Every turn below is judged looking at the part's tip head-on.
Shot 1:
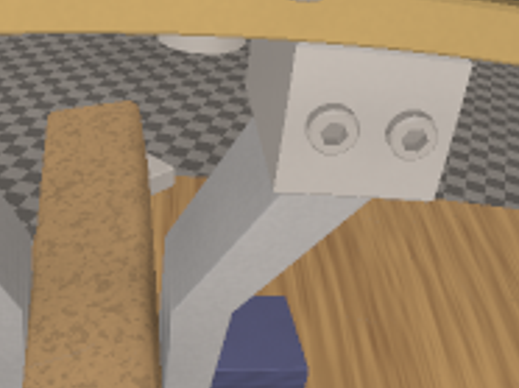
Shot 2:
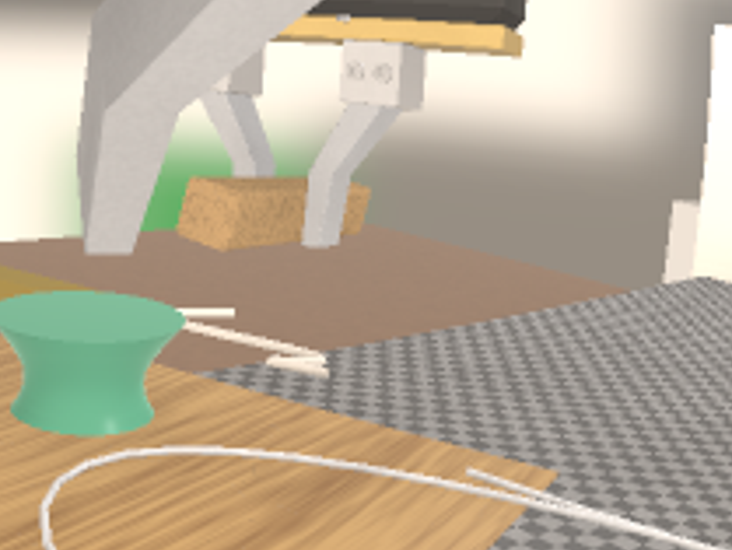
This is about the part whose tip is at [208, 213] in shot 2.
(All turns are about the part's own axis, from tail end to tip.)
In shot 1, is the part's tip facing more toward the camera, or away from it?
away
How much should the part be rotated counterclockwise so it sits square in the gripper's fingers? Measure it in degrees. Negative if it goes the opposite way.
10
